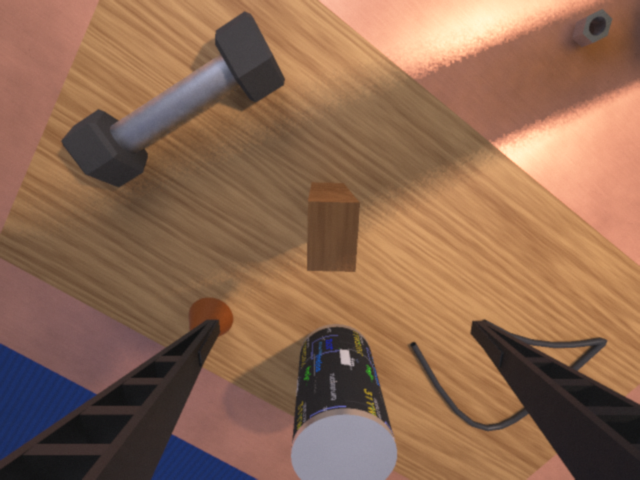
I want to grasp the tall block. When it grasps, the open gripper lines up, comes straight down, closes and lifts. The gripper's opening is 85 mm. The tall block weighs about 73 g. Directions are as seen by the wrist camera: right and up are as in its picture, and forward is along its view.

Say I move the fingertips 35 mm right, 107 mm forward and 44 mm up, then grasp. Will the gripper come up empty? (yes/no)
yes

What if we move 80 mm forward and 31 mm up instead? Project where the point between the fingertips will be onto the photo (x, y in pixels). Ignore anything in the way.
[334, 237]

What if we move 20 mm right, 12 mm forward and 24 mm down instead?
[397, 382]
